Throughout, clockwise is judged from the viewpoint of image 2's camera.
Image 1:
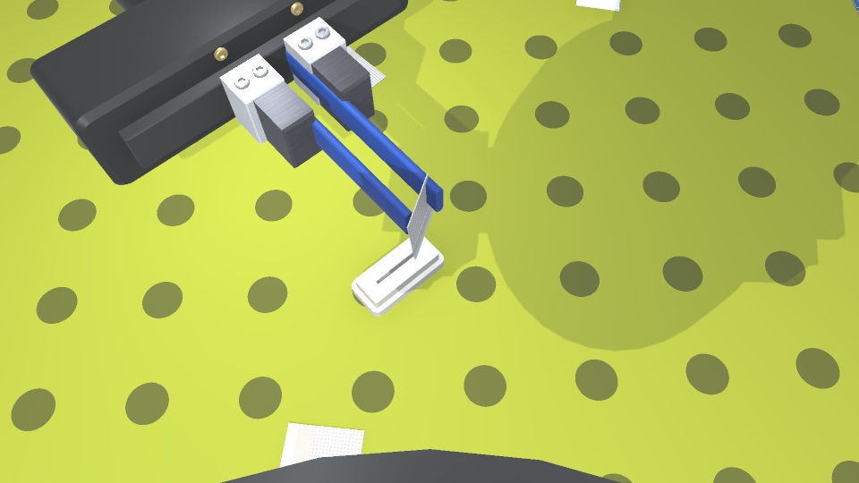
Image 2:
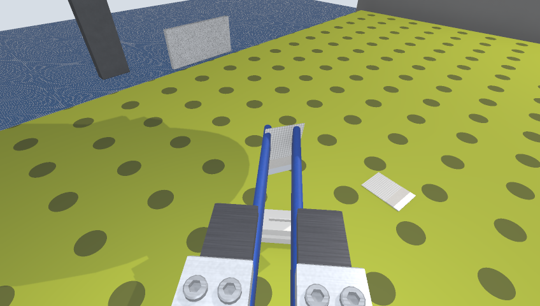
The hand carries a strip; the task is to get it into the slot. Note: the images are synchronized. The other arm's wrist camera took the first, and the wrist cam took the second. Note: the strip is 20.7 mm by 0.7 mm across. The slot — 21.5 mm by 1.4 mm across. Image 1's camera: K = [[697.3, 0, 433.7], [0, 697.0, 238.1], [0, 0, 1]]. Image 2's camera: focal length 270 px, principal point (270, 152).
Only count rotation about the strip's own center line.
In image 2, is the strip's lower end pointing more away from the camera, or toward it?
Away
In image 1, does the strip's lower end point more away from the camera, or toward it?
Away
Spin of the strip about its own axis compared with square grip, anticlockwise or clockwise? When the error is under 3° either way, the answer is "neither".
Anticlockwise
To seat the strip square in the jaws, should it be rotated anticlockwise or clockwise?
Clockwise
